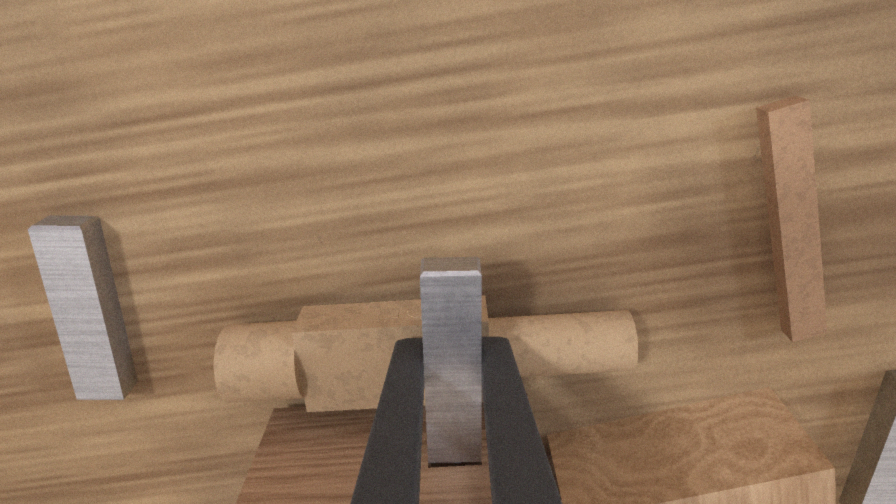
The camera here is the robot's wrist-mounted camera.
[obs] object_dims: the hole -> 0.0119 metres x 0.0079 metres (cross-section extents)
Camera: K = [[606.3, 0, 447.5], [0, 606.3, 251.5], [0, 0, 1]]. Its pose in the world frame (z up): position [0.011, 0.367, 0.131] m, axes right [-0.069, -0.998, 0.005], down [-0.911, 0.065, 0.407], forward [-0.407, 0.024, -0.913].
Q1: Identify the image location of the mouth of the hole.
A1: (454, 453)

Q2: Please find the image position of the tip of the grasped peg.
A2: (454, 452)

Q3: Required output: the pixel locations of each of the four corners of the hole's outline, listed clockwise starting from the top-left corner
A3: (428, 442), (479, 439), (481, 464), (427, 467)

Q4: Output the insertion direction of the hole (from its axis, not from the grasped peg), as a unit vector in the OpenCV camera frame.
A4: [0.07, 0.91, 0.41]

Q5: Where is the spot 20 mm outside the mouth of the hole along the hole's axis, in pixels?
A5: (448, 380)

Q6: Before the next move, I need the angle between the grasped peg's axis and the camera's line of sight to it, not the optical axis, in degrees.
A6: 47°

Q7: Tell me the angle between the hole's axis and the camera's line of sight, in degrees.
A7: 48°

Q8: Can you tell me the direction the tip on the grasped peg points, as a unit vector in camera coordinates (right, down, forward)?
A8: [0.02, 0.91, 0.41]

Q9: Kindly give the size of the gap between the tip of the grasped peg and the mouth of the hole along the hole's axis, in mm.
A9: 0.4 mm

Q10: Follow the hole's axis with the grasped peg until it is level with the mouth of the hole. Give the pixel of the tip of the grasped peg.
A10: (454, 453)

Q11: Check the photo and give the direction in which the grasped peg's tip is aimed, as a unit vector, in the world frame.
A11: [-1.00, 0.05, 0.00]

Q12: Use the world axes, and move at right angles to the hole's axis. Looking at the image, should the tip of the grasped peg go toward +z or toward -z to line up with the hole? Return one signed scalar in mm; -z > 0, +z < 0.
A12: 0.0

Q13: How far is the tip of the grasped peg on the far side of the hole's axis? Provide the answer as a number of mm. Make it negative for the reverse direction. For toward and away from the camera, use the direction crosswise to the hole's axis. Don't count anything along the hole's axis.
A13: 0.0

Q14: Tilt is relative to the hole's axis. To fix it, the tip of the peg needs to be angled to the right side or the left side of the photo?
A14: It needs to be angled to the right side.

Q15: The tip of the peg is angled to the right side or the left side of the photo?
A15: It is angled to the left side.

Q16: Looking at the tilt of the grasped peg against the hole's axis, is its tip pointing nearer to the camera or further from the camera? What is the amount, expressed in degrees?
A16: 0°

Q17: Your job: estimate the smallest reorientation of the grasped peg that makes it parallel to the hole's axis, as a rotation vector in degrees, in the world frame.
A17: [0, 0, 3]

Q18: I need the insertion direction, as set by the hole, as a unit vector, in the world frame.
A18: [-1.00, 0.00, 0.00]
